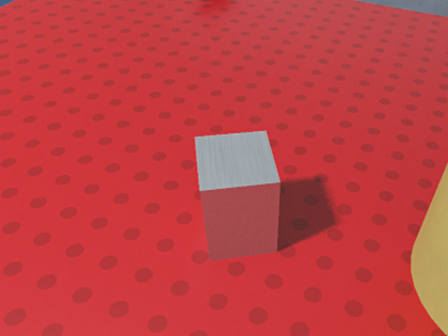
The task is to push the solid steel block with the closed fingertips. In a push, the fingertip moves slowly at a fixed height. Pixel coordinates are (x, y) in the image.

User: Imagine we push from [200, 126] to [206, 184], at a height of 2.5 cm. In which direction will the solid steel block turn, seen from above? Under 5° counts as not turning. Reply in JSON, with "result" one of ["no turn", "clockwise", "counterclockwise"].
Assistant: {"result": "counterclockwise"}
